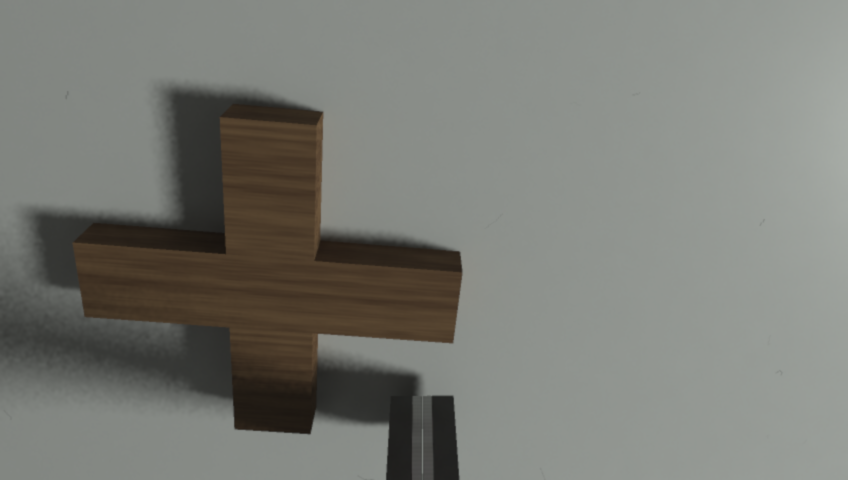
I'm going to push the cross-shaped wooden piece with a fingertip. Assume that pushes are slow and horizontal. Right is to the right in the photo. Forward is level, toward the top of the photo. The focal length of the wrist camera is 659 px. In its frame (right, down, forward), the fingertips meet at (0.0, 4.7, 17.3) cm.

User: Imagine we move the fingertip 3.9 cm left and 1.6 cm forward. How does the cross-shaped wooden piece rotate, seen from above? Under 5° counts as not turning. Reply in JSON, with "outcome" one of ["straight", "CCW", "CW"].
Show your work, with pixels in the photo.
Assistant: The push goes from (422, 420) to (267, 371).
In the photo, it goes mostly left.
The center of mass is at (275, 283).
The push's line passes below the center of mass.
Pushing left, below the center of mass, turns it clockwise.
Answer: {"outcome": "CW"}
